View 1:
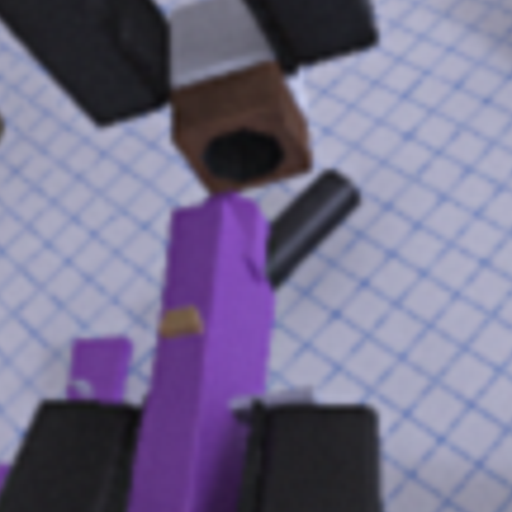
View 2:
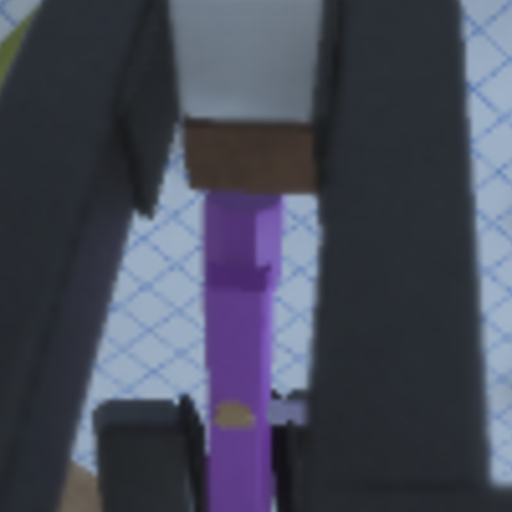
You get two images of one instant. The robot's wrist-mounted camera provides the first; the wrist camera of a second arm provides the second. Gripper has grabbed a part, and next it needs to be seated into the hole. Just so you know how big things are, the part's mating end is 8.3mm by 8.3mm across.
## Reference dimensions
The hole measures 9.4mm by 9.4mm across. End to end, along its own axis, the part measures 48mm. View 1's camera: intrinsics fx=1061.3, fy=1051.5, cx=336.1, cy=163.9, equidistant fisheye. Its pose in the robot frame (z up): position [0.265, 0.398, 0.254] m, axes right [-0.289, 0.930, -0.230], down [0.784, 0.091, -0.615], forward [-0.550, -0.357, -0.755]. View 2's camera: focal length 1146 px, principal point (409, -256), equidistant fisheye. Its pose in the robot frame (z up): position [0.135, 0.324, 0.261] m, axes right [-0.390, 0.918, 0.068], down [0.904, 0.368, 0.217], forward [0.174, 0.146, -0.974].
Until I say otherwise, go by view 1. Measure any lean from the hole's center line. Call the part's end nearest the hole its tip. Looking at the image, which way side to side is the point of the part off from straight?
Right
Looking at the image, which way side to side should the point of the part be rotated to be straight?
Left
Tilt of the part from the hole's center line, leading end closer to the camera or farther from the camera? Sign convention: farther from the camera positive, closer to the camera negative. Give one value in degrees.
9
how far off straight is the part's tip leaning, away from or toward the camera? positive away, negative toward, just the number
+9°
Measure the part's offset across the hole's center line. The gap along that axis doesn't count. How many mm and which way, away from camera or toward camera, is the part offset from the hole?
3 mm away from the camera.
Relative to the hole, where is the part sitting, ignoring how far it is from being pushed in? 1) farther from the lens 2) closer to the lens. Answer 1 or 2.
1
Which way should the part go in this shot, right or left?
It should go right.
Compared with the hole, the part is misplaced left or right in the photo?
Left
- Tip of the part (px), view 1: (230, 216)
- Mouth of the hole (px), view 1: (243, 156)
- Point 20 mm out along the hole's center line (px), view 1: (253, 295)
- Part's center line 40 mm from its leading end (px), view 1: (198, 510)
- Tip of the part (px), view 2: (243, 195)
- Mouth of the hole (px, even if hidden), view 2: (265, 155)
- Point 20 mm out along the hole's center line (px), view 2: (276, 299)
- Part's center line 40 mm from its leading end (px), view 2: (242, 478)
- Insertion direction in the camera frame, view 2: [0.00, -0.97, -0.25]
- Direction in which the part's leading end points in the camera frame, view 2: [0.06, -1.00, -0.05]
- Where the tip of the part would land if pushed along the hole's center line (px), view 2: (239, 143)
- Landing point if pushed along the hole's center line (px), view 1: (227, 172)
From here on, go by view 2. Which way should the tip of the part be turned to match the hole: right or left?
Left
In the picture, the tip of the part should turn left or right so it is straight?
left
